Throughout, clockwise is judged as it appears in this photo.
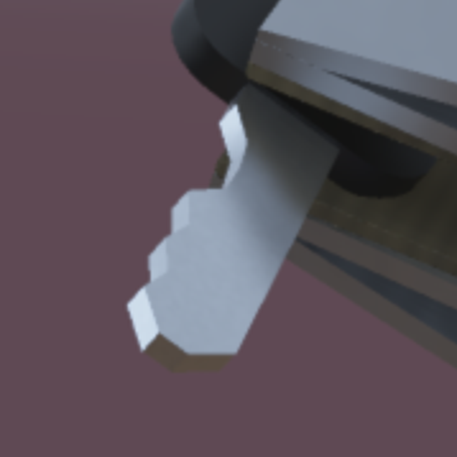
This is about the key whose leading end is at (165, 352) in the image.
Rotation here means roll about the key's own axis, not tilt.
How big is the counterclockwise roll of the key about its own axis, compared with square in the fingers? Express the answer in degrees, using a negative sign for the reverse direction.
-19
